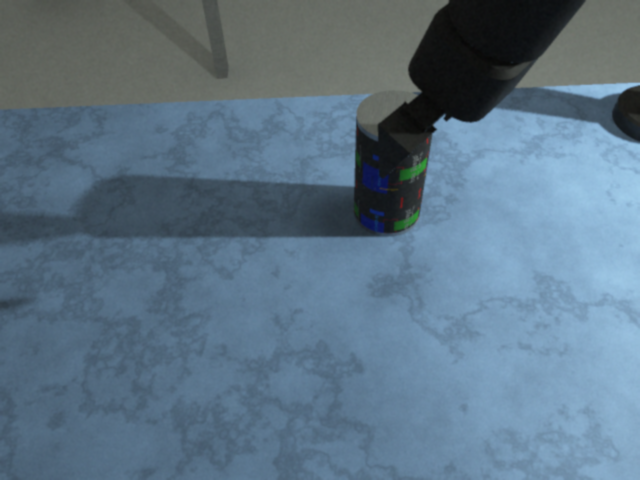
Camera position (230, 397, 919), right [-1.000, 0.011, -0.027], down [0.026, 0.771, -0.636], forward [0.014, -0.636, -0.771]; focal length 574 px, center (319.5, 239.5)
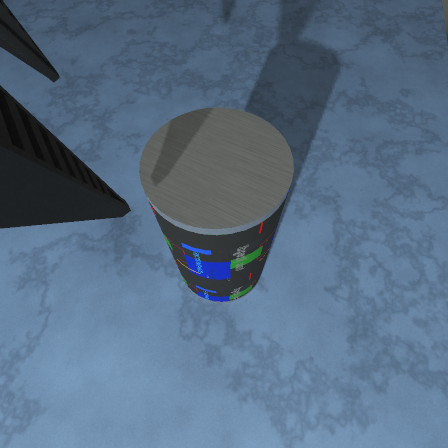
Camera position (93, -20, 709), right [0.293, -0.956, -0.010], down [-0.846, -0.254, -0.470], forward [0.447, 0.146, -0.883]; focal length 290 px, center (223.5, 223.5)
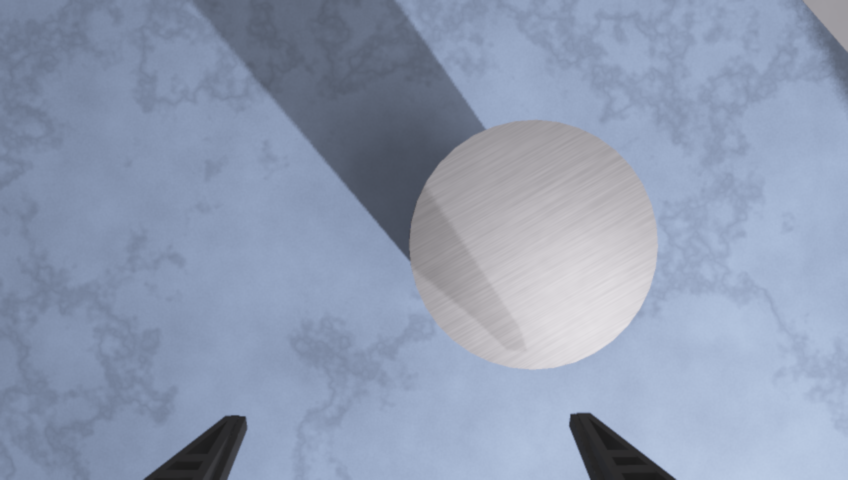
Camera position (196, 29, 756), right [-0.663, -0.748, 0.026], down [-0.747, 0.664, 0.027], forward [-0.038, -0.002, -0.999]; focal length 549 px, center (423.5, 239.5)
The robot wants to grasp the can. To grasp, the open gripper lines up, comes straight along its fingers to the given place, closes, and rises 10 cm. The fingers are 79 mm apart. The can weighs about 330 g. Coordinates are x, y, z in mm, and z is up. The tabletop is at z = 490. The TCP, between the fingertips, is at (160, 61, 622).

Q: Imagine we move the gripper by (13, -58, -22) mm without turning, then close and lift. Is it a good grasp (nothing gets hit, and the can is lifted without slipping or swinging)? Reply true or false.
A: true
